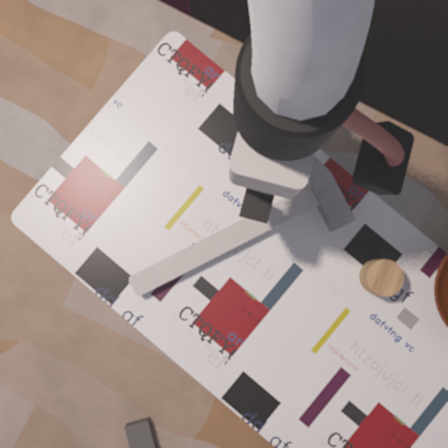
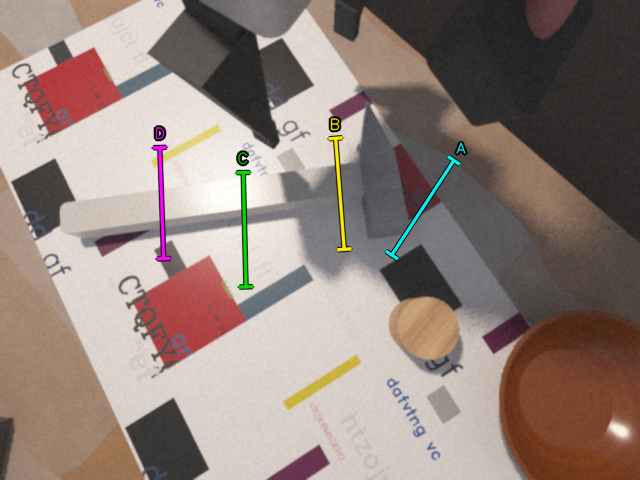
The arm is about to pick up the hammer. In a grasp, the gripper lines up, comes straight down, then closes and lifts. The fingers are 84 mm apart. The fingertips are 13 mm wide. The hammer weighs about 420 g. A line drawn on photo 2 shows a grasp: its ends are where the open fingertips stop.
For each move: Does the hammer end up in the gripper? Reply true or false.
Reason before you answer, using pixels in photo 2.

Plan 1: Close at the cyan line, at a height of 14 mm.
Open fingertips: (391, 255) and (453, 160)
Way in: clear.
The fingers overlap it by 11 mm from their tips.
They only catch its edge, so the first finger pushes it aside.
Answer: false
